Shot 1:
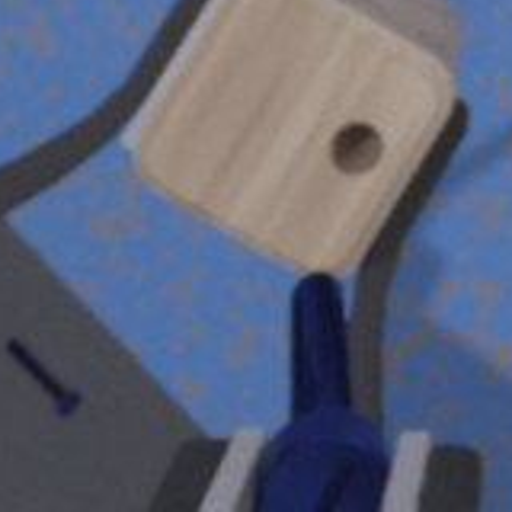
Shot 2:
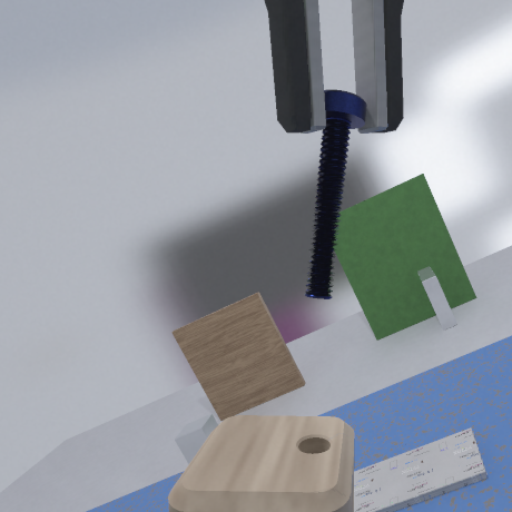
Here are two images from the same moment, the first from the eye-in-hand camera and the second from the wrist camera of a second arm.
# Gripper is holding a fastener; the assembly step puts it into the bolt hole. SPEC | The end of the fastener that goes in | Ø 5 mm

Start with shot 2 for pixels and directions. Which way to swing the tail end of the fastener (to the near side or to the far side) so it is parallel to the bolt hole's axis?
Near side
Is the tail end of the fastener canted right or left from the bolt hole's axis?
Right
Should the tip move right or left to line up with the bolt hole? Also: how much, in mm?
Left, 0.8 mm
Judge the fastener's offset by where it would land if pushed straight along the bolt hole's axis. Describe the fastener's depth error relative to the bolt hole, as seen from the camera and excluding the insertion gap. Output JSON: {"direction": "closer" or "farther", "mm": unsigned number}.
{"direction": "closer", "mm": 3.3}
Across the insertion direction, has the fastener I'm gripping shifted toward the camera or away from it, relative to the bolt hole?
It has shifted toward the camera.
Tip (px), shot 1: [317, 296]
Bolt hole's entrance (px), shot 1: [356, 150]
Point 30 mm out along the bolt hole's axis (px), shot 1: [323, 266]
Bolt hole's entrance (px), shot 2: [314, 443]
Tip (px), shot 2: [318, 297]
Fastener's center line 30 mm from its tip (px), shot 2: [337, 124]
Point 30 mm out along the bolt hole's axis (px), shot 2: [313, 287]
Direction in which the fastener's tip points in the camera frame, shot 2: [-0.11, 0.99, 0.02]
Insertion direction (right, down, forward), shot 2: [-0.01, 0.99, 0.14]
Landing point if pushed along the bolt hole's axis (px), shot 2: [318, 453]
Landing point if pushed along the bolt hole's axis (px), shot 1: [350, 178]
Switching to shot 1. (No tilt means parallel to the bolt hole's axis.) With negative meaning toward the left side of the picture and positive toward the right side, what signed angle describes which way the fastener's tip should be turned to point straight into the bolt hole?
+7.3°
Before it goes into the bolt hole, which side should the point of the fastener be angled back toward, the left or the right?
It should be angled back toward the right.
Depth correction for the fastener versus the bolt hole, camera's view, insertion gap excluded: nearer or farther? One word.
nearer
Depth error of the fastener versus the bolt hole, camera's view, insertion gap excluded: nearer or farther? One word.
farther
